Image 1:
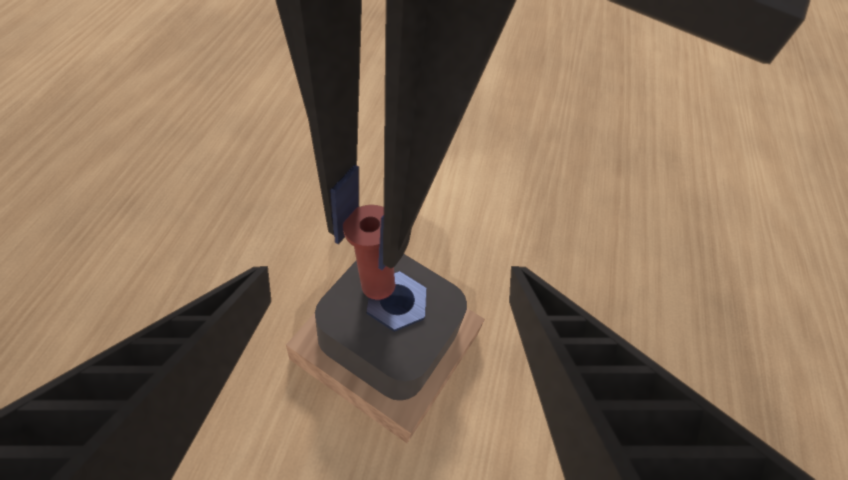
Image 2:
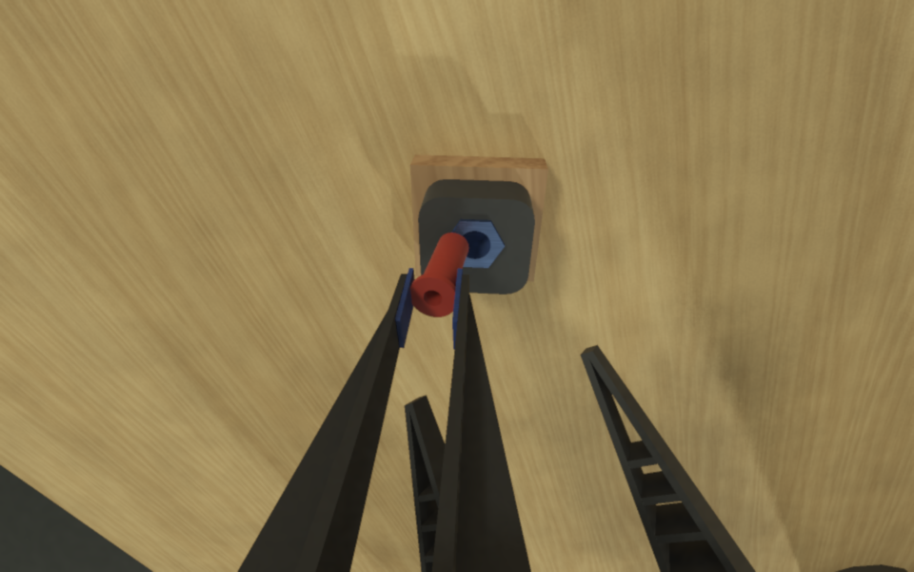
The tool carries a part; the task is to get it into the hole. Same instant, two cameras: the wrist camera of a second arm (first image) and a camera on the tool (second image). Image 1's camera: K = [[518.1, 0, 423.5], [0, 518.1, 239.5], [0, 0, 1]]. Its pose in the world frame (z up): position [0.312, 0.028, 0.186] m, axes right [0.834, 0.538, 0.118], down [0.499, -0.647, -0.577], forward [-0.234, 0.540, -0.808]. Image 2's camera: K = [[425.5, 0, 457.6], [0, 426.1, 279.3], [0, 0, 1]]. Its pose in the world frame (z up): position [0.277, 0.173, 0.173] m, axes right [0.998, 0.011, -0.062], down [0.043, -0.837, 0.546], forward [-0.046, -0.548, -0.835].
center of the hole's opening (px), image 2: [474, 245]
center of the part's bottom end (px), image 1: [378, 284]
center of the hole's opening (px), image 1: [397, 299]
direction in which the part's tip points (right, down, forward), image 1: [0.01, 0.61, 0.79]
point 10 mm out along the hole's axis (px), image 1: [399, 283]
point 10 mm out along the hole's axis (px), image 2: [473, 259]
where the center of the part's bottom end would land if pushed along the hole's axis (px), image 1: [378, 287]
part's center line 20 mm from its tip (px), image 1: [373, 247]
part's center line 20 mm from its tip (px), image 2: [440, 278]
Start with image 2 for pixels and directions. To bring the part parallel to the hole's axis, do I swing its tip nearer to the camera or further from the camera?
further
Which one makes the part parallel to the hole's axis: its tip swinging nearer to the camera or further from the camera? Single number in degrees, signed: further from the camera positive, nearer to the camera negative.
2
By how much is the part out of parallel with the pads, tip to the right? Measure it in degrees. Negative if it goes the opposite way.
8
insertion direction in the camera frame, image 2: [0.06, -0.55, 0.84]
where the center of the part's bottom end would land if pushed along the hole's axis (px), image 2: [453, 244]
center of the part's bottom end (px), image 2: [453, 246]
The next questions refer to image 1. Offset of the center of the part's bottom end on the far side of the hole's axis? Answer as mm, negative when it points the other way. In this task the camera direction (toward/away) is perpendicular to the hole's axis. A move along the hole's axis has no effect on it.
3.6
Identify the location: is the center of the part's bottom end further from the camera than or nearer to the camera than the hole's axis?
further
